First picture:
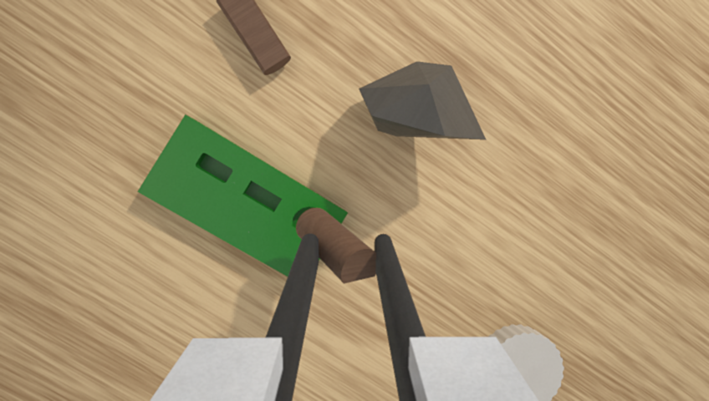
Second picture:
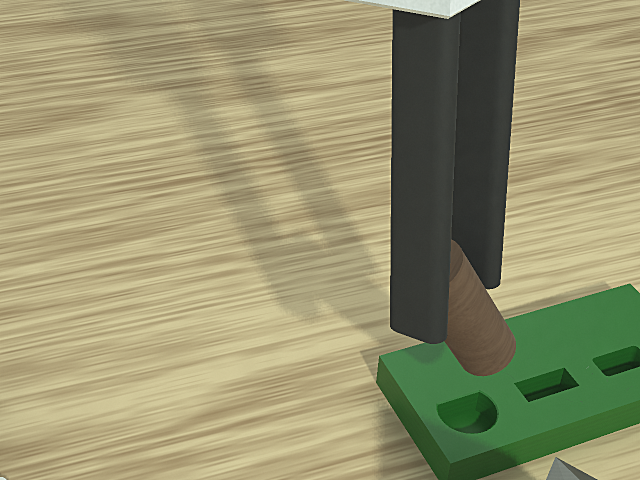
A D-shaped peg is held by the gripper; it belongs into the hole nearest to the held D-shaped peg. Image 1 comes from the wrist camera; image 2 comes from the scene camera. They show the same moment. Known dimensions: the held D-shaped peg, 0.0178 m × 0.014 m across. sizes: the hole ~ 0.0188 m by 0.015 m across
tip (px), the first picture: x=313, y=224
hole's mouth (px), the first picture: x=309, y=224
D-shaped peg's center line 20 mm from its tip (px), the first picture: x=332, y=242
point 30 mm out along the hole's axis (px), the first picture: x=308, y=231
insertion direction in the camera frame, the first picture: [-0.12, -0.06, 0.99]
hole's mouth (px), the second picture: x=467, y=409
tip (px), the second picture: x=486, y=349
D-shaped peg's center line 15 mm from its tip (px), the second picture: x=469, y=322
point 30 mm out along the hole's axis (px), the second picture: x=481, y=341
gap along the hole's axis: 30.0 mm
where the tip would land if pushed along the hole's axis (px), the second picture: x=472, y=418
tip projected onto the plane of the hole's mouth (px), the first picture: x=312, y=218
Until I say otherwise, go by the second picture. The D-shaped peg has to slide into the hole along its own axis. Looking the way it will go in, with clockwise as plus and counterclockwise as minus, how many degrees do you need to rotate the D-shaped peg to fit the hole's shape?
+32°
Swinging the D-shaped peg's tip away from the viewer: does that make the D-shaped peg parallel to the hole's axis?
no
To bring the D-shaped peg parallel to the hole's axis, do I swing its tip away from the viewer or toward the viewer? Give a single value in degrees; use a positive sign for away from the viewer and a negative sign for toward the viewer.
-18
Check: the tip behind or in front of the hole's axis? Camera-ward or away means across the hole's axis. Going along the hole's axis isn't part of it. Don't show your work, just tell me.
in front
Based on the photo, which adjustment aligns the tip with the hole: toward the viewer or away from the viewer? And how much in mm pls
3.0 mm away
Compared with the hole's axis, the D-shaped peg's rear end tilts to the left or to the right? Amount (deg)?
25 degrees left
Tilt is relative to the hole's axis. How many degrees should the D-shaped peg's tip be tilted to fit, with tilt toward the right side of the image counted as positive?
-25°
